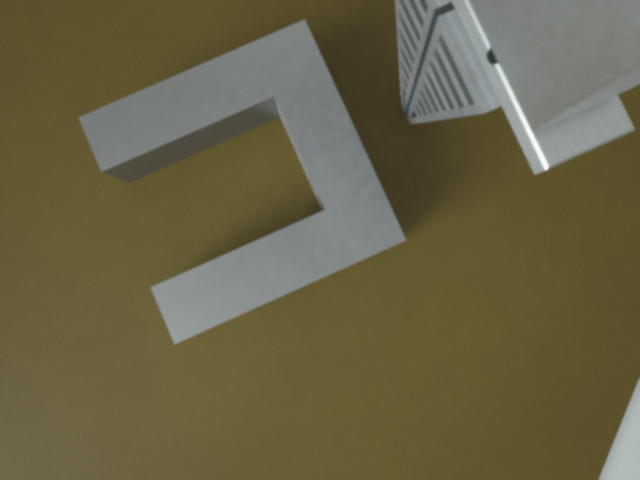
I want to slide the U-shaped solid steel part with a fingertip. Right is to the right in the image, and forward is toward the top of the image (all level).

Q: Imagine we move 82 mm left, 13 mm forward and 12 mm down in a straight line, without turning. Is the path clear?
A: No.
